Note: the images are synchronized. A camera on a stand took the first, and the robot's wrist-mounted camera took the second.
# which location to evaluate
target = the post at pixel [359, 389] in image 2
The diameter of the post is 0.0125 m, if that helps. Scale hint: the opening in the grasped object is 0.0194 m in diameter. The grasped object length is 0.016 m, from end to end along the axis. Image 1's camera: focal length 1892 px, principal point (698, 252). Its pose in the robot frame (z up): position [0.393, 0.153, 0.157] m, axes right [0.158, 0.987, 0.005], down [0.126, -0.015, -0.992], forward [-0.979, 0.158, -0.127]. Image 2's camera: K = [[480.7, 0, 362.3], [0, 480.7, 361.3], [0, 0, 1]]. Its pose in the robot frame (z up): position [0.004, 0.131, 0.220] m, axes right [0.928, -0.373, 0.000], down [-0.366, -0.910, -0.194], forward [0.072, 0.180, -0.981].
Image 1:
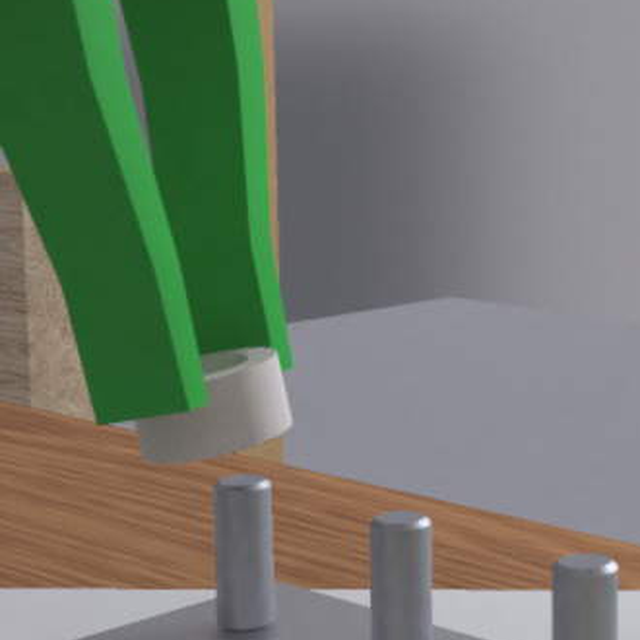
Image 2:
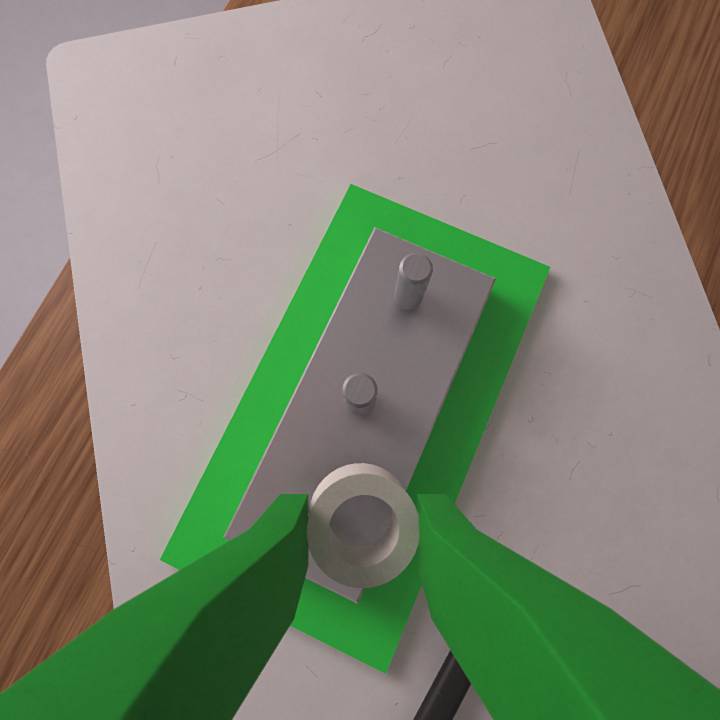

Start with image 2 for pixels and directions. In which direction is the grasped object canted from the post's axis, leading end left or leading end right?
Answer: left
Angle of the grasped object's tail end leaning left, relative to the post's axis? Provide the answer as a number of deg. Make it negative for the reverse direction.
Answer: -4
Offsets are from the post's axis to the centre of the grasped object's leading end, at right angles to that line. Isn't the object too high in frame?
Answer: No
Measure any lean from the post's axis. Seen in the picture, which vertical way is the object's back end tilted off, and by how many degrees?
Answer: Down, 10°
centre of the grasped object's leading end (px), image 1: (218, 440)
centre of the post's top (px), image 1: (400, 517)
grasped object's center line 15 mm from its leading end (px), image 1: (202, 371)
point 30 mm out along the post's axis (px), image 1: (398, 373)
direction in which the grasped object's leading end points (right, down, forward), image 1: [0.17, 0.97, 0.16]
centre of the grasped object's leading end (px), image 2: (359, 513)
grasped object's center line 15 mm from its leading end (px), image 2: (363, 529)
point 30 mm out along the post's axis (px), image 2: (359, 375)
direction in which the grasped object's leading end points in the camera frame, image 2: [-0.08, 0.03, 1.00]
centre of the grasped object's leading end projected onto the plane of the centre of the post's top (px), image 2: (360, 509)
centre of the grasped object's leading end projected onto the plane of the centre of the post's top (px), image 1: (220, 505)
